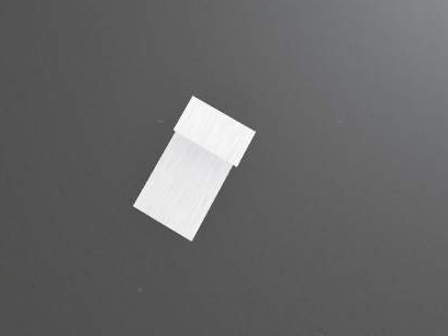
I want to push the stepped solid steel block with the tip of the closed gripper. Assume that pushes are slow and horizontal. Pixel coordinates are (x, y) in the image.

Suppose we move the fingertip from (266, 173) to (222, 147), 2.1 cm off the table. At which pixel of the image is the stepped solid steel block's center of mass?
(201, 152)

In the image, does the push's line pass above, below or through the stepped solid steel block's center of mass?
Above it

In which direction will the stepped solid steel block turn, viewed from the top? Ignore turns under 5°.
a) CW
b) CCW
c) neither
b
